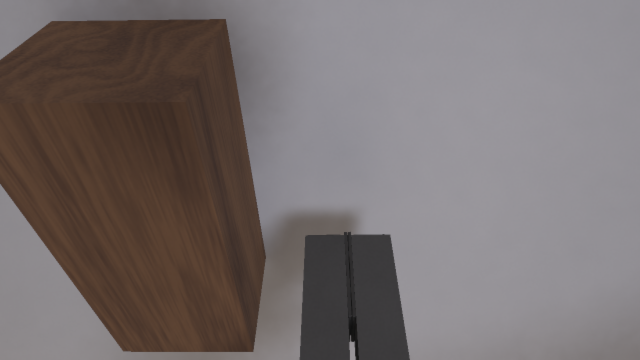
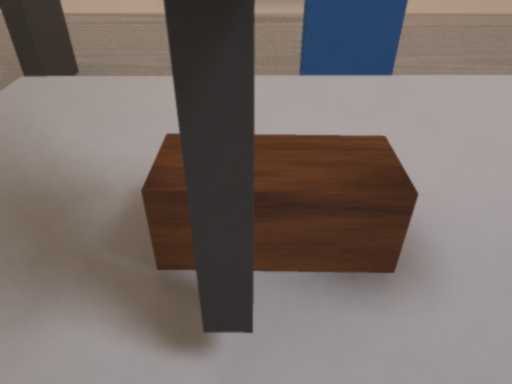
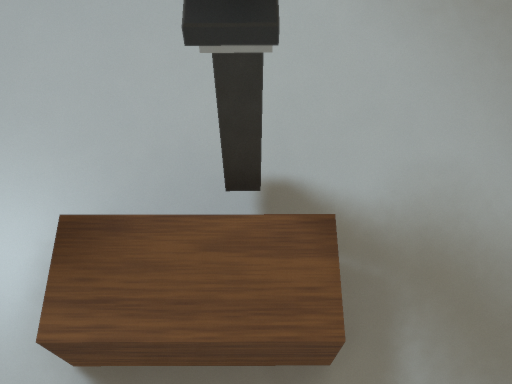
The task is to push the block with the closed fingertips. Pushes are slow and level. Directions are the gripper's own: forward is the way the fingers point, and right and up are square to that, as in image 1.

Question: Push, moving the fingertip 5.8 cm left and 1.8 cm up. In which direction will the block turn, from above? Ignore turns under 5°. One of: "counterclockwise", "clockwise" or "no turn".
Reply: no turn

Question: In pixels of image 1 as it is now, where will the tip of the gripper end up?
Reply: (161, 210)

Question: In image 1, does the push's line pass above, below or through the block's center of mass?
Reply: Through it

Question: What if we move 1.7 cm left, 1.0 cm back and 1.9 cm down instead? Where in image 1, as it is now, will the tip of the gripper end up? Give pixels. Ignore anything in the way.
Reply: (298, 301)

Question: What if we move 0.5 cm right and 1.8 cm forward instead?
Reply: (358, 206)

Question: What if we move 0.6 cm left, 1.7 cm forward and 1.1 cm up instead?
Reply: (328, 187)

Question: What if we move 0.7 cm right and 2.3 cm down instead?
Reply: (365, 284)
